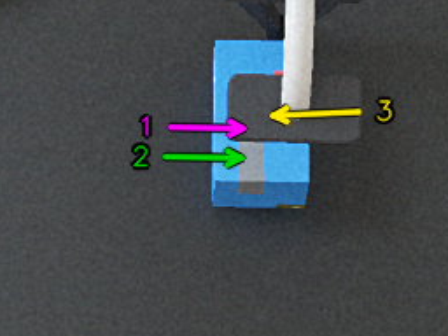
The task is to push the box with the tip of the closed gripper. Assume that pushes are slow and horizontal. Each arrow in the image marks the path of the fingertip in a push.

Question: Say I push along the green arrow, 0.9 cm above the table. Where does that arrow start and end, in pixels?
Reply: From (165, 156) to (241, 158)

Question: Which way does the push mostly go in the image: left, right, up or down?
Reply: right

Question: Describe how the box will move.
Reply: It slides, and turns counterclockwise by about 25° (seen from above).
